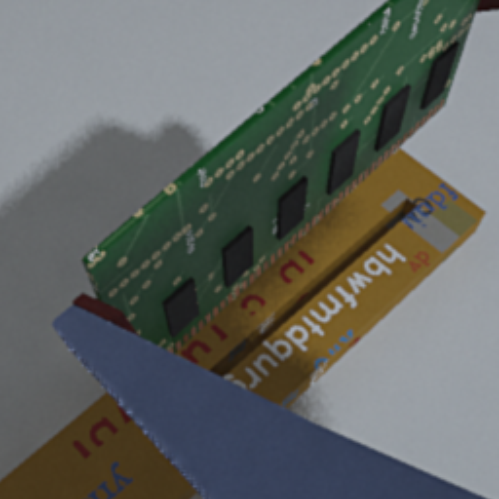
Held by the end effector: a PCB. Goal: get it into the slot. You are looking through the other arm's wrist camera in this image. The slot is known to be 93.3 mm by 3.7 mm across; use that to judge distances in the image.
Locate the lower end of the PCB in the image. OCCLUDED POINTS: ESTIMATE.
[298, 235]
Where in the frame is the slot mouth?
[291, 307]
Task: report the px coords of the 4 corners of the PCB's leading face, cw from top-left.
[139, 375], [432, 108], [438, 112], [145, 380]
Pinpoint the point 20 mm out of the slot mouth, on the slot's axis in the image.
[302, 263]
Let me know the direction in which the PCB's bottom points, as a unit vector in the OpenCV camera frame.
[0.05, 0.41, 0.91]
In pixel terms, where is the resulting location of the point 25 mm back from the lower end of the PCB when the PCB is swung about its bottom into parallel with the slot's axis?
[316, 156]
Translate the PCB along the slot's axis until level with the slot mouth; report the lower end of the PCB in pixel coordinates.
[279, 317]
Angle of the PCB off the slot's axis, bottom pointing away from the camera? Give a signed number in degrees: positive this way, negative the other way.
6
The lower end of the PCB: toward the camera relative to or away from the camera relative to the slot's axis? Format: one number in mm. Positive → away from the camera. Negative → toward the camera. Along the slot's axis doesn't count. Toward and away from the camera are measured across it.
-3
